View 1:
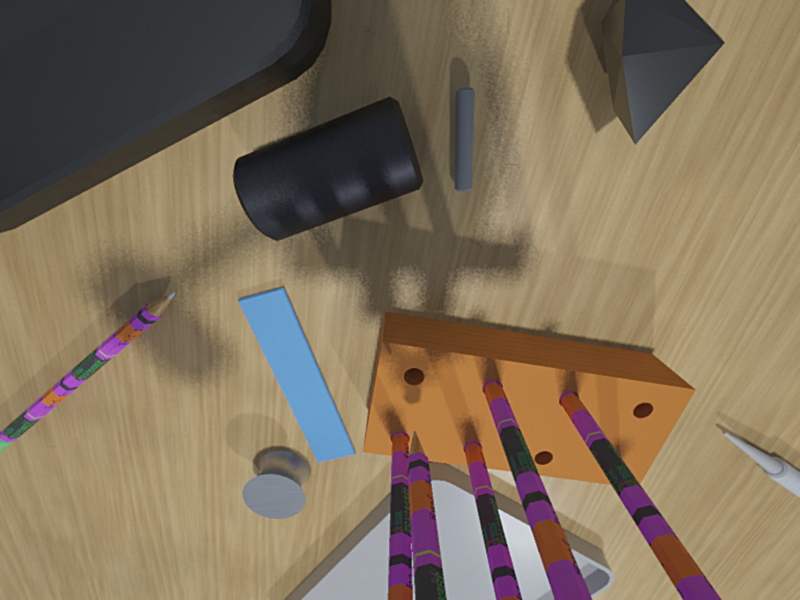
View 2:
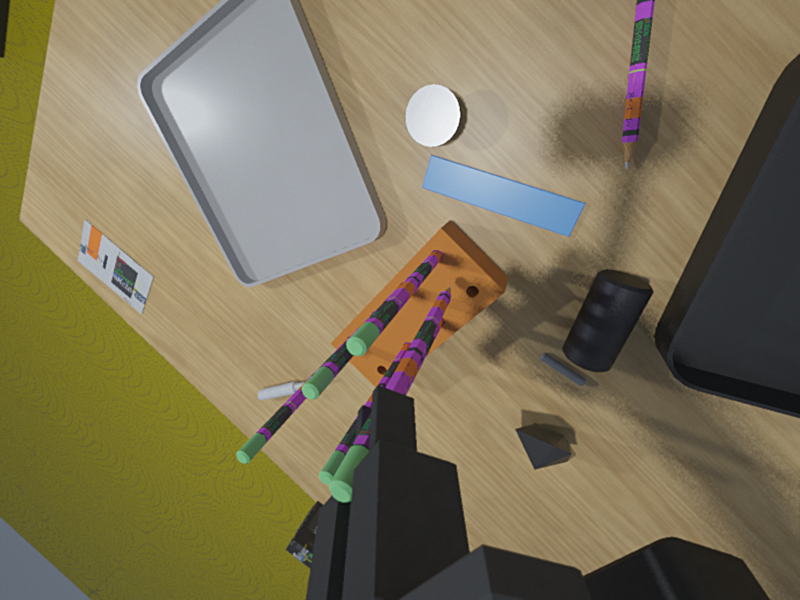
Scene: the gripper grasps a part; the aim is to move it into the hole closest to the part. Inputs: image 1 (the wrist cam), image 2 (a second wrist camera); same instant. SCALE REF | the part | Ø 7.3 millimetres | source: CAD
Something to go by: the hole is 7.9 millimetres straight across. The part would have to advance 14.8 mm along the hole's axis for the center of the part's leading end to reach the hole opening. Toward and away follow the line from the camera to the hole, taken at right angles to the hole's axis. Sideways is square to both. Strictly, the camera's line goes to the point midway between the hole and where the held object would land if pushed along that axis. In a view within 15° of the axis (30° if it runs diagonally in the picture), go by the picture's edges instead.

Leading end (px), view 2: (450, 287)
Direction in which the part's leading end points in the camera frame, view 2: [0.32, -0.41, 0.86]
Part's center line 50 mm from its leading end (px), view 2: (428, 328)
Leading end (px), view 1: (414, 431)
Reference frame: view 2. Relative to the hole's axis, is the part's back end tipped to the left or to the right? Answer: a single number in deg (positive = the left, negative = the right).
-1
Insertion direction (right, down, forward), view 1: [0.00, -0.39, 0.92]
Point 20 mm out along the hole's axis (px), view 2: (467, 304)
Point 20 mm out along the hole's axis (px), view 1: (416, 412)
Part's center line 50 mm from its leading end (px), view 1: (429, 584)
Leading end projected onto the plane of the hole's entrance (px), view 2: (455, 279)
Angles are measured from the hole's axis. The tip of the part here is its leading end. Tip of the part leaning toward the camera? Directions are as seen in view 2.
Yes
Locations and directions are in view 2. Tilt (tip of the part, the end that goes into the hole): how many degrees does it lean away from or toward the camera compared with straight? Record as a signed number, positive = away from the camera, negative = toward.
-2°
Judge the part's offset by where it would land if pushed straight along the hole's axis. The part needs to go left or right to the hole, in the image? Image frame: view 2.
Right
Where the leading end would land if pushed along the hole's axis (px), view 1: (413, 404)
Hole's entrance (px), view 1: (414, 376)
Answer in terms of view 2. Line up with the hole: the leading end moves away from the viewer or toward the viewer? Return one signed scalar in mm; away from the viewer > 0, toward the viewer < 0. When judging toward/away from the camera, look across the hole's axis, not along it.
2.4
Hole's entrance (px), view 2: (472, 291)
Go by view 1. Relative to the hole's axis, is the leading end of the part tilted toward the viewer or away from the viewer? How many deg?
Away, 1°
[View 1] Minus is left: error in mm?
-0.9 mm
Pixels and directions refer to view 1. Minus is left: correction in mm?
0.9 mm
